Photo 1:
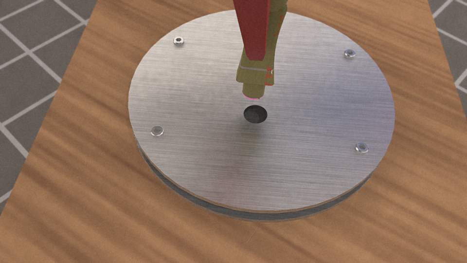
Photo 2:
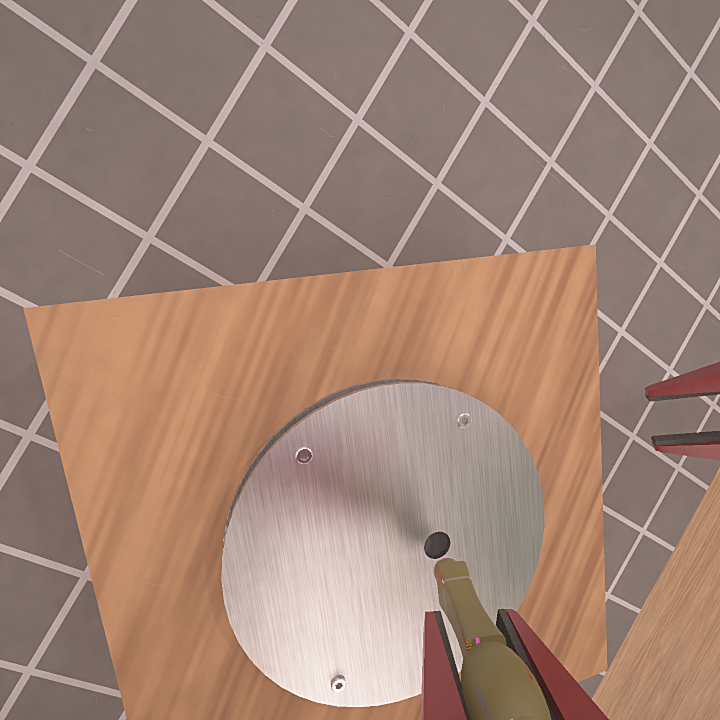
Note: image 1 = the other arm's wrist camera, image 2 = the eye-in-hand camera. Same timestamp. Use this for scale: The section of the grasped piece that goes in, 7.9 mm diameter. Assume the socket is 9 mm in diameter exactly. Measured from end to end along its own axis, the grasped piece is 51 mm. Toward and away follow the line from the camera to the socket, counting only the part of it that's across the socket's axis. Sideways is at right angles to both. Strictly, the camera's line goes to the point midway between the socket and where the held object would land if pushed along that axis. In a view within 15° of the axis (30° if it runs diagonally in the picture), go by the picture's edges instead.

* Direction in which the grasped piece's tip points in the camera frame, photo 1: [-0.08, 0.75, 0.66]
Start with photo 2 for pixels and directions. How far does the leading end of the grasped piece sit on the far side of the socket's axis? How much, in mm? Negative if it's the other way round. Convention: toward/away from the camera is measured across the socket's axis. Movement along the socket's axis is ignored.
+0.5
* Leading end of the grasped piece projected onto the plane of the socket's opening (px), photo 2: (432, 551)
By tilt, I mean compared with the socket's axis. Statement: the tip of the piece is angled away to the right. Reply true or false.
true
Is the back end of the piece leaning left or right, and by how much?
Left, 9°
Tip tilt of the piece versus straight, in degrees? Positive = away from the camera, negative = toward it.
+8°
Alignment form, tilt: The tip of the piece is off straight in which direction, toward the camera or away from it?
The tip is off straight by 8° away from the camera.
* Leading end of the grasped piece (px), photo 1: (253, 93)
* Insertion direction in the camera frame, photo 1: [-0.03, 0.60, 0.80]
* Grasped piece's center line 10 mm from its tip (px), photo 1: (256, 69)
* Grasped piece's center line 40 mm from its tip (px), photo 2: (498, 689)
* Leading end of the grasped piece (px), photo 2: (446, 569)
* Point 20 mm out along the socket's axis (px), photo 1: (259, 76)
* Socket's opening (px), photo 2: (437, 545)
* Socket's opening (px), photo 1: (255, 114)
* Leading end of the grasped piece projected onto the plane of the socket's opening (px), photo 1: (251, 110)
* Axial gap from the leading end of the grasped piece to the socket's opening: 9.4 mm
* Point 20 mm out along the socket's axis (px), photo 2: (470, 585)
